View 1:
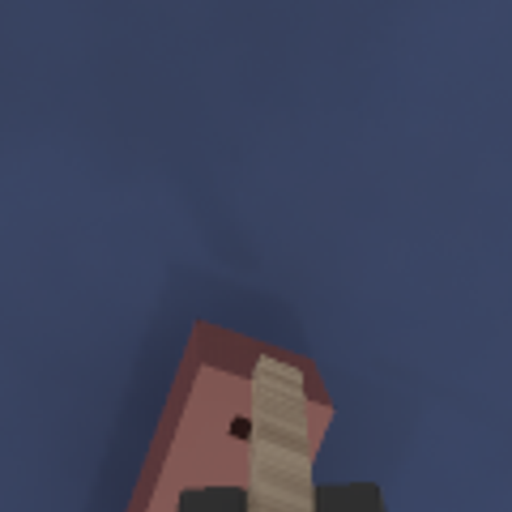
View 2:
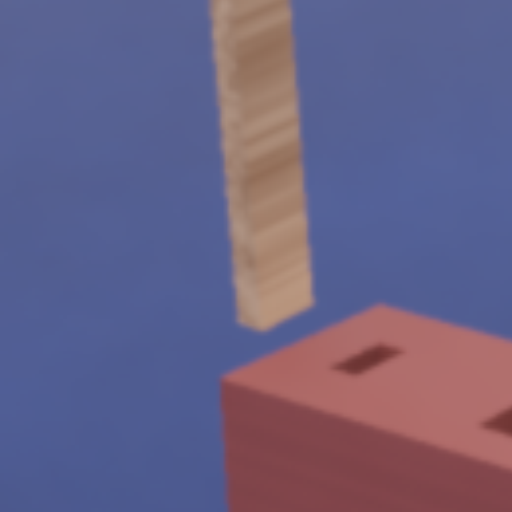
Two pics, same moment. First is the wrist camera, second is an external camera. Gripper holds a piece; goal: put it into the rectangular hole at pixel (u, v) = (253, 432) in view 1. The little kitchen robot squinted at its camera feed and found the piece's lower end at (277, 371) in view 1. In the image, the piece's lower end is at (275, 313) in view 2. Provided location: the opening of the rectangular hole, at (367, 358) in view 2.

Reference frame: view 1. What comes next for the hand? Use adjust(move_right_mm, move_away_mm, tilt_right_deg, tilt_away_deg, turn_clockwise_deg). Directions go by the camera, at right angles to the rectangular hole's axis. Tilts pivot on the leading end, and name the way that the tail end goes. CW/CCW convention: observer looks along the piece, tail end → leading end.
adjust(-6.5, 9.9, 5, 1, -2)
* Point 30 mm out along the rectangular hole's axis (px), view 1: (268, 501)
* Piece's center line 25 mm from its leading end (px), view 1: (278, 423)
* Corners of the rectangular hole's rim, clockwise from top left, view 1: (235, 415), (277, 429), (270, 448), (228, 435)
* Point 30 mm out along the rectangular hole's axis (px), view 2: (354, 63)
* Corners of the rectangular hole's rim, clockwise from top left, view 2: (327, 366), (378, 342), (406, 350), (355, 374)
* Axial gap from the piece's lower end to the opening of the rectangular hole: 2.1 mm
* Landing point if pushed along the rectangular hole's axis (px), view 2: (276, 333)
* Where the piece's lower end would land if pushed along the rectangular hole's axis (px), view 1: (276, 368)
